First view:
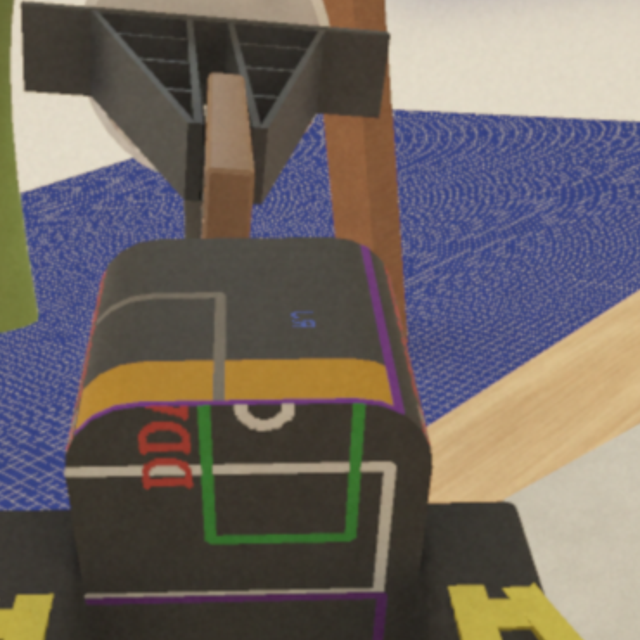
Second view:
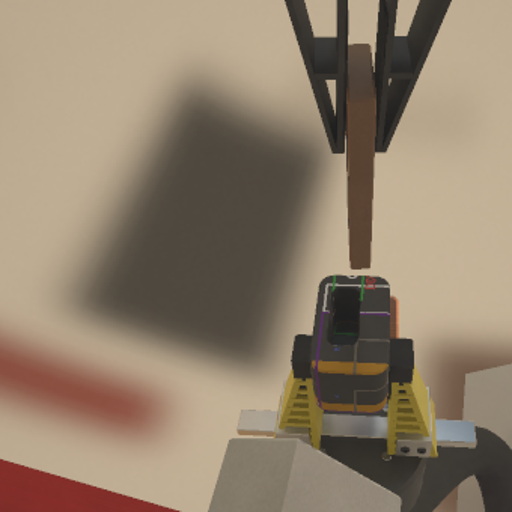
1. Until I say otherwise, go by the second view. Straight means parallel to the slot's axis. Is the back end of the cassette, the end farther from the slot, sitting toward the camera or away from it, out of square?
Toward the camera

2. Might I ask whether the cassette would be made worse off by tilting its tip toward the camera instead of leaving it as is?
No

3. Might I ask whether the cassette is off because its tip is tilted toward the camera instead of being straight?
No

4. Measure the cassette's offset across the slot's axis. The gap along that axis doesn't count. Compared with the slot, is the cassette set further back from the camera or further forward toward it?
Further forward

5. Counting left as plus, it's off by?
-6.2 mm

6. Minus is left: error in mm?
6.2 mm

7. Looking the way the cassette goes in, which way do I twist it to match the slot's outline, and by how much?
Clockwise, 5°

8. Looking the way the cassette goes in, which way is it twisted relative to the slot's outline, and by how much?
Counterclockwise, 5°

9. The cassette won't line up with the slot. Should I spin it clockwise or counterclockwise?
Spin it 5° clockwise.
